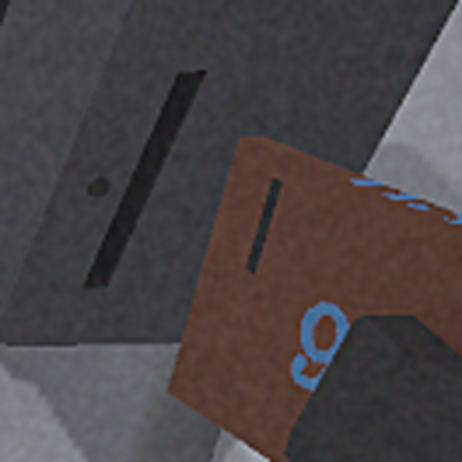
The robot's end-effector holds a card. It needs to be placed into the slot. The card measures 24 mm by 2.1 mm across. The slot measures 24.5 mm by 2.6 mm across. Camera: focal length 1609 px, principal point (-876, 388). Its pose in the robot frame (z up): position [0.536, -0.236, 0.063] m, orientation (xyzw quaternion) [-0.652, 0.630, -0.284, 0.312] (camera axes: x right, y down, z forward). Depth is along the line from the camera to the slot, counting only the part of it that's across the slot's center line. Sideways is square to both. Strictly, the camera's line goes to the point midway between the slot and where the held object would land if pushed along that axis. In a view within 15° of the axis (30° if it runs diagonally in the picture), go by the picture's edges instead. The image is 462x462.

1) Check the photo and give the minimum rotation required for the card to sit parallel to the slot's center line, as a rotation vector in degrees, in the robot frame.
[1, -16, -1]
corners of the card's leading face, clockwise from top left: (238, 136), (262, 135), (188, 390), (165, 391)
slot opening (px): (141, 185)
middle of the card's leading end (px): (212, 267)
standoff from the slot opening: 13.2 mm
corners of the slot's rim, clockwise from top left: (178, 71), (207, 70), (107, 288), (81, 289)
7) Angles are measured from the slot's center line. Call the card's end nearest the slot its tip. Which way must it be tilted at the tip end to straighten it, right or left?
right
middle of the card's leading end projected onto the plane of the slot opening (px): (140, 186)
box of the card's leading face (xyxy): [165, 135, 262, 391]
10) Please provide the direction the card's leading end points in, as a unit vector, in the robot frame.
[0.96, 0.07, -0.28]
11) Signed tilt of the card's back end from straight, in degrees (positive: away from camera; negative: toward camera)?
-10°
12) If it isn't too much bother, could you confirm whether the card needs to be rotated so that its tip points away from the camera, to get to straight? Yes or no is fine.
No
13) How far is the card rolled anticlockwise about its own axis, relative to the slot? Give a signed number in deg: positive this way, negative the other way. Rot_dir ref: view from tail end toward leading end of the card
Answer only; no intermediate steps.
-1
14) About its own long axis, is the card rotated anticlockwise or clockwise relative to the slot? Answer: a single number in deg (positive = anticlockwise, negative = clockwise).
-1
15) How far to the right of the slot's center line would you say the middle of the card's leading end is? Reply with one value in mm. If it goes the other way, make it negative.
-0.1
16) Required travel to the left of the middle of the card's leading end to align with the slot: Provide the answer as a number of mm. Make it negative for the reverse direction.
-0.1
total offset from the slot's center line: 0.2 mm
